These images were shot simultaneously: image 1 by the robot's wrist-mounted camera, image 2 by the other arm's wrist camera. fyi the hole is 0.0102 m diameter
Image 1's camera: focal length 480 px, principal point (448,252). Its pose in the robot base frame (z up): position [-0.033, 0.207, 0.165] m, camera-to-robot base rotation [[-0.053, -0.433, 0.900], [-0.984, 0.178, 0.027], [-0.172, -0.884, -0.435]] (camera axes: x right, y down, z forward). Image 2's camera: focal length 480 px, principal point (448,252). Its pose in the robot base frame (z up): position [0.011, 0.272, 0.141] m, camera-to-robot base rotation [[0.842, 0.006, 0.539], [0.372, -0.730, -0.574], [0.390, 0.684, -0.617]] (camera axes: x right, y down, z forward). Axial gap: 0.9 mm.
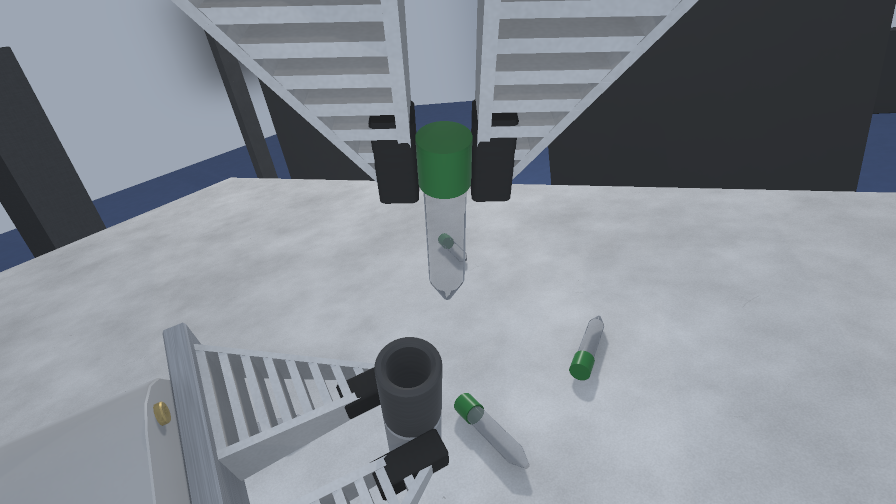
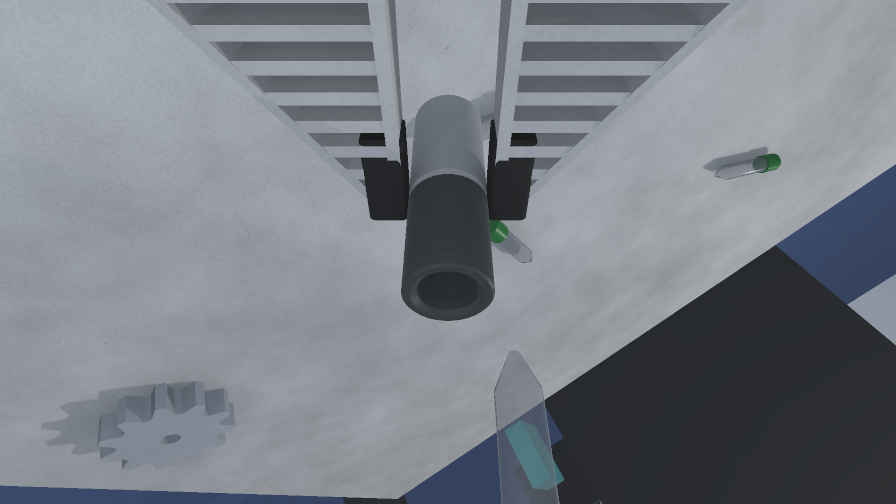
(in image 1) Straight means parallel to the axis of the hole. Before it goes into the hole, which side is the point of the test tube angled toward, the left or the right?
It's angled toward the right.
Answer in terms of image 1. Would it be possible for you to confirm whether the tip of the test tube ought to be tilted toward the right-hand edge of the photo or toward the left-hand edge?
It ought to be tilted toward the left-hand edge.
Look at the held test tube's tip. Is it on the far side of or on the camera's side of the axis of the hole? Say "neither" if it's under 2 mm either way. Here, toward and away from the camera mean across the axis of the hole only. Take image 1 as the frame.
Far side
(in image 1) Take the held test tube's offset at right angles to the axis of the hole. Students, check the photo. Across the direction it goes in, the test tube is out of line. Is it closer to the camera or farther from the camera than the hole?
Farther
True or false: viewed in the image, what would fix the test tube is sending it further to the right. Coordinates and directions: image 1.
False
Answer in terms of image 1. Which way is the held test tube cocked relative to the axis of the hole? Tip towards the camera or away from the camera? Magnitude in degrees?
1 degree away
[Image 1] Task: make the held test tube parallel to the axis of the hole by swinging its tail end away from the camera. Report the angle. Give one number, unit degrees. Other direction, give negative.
1
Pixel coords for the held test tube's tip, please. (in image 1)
(447,296)
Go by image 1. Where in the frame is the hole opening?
(408,364)
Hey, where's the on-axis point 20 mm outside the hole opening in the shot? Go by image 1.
(403,310)
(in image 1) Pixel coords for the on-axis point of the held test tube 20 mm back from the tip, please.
(446,239)
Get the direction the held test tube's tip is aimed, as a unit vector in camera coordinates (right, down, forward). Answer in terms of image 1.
[0.01, 0.67, 0.74]
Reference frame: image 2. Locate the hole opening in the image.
(448,295)
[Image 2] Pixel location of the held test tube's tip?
(514,353)
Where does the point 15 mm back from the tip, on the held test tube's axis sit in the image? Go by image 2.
(522,434)
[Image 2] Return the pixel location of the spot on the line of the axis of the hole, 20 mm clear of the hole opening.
(448,418)
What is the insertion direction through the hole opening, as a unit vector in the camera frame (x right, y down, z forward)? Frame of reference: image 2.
[0.00, -0.74, 0.67]
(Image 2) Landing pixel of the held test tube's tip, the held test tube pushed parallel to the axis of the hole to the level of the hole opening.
(513,349)
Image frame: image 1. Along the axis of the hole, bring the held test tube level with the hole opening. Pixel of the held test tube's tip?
(447,298)
